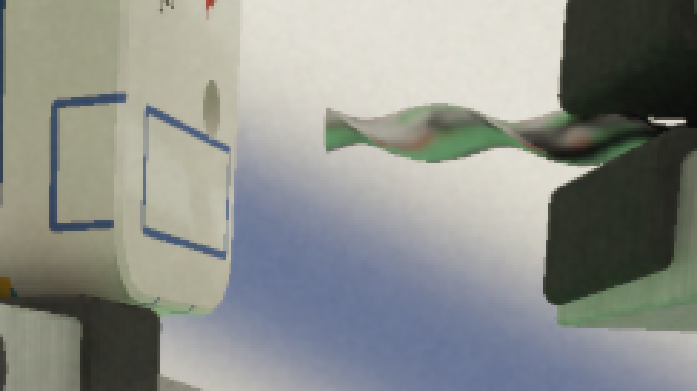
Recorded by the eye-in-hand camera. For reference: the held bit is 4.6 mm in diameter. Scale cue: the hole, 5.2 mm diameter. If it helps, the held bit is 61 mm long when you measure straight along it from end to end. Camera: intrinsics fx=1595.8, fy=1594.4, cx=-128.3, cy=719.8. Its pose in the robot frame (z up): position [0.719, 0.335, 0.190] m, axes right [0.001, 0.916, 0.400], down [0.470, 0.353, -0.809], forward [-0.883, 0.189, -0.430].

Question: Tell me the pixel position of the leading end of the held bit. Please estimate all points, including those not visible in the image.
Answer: [326, 130]

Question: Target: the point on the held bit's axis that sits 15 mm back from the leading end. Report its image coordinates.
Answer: [514, 134]

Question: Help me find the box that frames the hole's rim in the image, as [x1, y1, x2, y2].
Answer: [202, 79, 220, 139]

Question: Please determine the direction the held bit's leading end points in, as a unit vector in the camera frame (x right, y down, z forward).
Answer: [-0.91, -0.16, 0.38]

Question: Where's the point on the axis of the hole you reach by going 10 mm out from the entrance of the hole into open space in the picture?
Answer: [322, 99]

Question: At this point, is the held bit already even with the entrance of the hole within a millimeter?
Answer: no

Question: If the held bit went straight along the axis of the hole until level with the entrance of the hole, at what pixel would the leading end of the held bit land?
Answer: [190, 142]

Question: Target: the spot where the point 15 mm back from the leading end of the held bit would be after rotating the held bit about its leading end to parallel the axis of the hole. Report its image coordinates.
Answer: [514, 114]

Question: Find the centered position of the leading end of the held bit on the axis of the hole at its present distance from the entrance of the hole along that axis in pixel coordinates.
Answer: [344, 96]

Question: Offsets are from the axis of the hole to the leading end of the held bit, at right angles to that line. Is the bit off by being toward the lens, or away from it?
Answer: Toward the lens, 6 mm.

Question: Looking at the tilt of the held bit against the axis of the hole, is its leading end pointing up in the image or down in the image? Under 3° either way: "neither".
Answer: up

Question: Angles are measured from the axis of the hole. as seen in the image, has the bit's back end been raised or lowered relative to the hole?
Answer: it's been lowered.

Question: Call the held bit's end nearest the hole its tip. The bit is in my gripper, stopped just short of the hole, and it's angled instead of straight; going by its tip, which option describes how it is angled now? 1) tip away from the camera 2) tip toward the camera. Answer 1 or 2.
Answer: 2

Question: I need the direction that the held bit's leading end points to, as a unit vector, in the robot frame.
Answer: [-0.41, -0.82, -0.40]

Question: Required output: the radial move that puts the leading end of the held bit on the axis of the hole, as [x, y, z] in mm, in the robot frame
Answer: [-5.8, 1.7, 2.9]

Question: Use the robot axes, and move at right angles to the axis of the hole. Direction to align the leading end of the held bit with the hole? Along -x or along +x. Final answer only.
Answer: -x
